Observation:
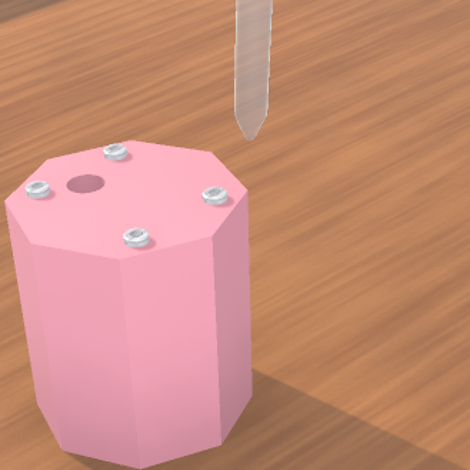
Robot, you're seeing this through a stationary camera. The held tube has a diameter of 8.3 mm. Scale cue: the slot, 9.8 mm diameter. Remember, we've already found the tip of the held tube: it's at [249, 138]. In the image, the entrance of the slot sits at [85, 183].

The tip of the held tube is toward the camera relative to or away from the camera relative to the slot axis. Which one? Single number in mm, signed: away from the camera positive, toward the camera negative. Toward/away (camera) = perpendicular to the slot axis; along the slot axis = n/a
12.7
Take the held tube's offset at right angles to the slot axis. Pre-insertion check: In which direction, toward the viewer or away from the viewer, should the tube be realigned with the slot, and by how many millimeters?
Toward the viewer, 12.7 mm
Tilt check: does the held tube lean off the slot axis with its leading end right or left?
left
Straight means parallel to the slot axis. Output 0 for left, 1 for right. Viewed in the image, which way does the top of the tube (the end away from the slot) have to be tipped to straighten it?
0
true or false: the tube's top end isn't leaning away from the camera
true
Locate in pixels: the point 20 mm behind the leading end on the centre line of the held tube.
[252, 69]
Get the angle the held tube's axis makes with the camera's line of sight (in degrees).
54
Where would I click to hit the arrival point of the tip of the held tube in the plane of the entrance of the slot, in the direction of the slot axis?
[249, 149]
